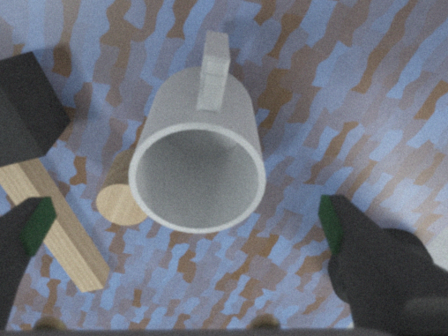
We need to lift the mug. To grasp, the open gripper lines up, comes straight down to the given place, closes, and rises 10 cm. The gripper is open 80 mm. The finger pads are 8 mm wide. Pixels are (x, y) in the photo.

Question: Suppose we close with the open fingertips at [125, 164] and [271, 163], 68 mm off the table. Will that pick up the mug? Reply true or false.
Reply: true
